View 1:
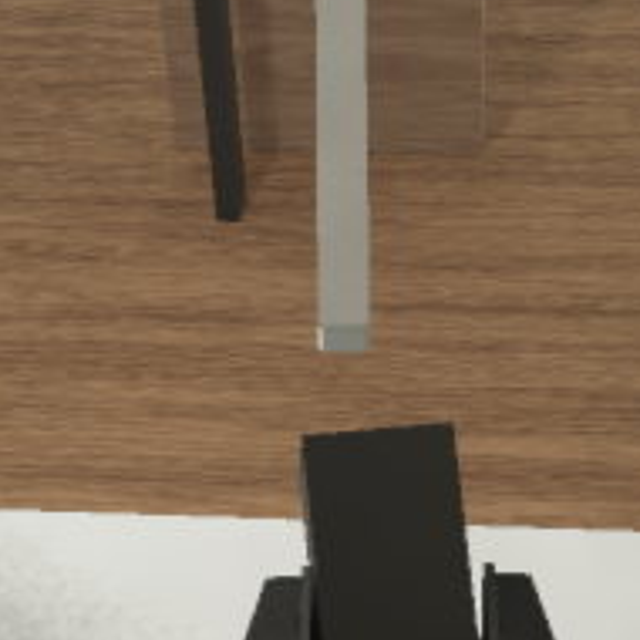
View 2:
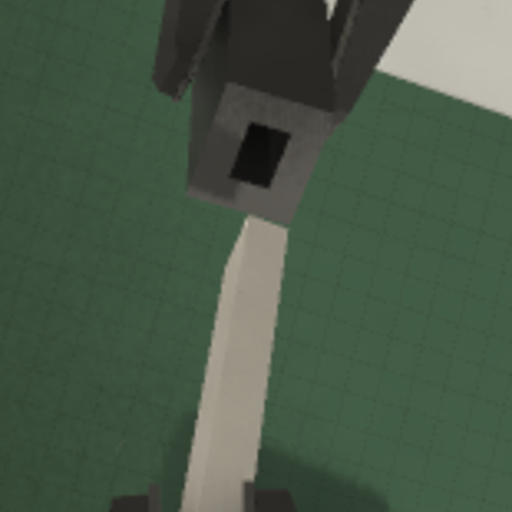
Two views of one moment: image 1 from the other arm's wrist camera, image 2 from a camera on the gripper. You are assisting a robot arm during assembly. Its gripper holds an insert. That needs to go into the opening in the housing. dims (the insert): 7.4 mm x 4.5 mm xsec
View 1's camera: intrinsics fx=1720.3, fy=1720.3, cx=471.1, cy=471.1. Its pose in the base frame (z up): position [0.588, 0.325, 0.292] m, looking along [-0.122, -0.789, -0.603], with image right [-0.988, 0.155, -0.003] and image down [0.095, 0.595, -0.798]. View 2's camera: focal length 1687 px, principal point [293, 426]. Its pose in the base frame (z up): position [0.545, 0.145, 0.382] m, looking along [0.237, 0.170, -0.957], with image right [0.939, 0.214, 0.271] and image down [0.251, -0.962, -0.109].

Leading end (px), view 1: [343, 341]
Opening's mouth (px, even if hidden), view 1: [372, 449]
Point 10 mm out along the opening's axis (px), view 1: [360, 338]
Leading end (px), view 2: [256, 246]
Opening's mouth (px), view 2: [259, 155]
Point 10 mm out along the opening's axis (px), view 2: [259, 205]
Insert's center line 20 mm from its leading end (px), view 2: [239, 356]
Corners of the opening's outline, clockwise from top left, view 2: [250, 121], [291, 133], [269, 189], [228, 177]
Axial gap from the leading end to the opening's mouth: 11.1 mm
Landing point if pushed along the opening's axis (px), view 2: [256, 190]
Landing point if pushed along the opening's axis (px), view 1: [356, 461]
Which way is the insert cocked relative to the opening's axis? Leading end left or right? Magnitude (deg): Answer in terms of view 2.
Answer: 5° right
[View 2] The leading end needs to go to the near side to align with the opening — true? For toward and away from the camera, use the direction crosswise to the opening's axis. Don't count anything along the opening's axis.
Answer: Yes
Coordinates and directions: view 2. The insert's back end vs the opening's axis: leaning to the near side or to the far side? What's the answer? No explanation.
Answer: Near side
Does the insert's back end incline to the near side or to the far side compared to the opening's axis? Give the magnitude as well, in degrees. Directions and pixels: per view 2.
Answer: 2° to the near side
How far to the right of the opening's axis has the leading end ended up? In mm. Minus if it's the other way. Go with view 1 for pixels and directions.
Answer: -1.5
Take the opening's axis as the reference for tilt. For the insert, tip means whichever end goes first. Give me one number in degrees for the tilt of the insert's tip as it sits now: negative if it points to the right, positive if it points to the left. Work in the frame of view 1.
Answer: +5°
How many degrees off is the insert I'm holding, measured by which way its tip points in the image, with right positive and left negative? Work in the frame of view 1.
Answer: -5°
